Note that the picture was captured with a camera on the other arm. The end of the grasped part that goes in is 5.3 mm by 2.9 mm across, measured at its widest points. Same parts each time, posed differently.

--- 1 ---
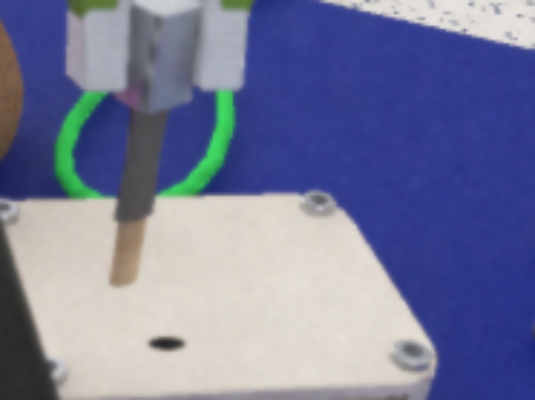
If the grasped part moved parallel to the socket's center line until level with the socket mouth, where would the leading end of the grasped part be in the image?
(115, 336)

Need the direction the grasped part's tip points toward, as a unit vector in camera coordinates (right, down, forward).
[-0.08, 0.81, 0.58]

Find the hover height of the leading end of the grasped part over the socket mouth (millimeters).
10.6 mm

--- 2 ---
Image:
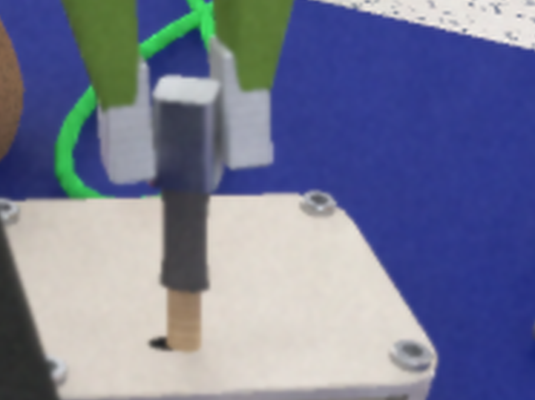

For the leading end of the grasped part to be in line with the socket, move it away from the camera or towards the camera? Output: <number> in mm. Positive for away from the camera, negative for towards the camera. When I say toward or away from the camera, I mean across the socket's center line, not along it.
0.9

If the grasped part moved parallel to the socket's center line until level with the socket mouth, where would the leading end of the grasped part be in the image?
(183, 349)

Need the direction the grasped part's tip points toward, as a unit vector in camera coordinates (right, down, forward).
[0.07, 0.78, 0.62]

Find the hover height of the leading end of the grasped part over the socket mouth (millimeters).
0.7 mm
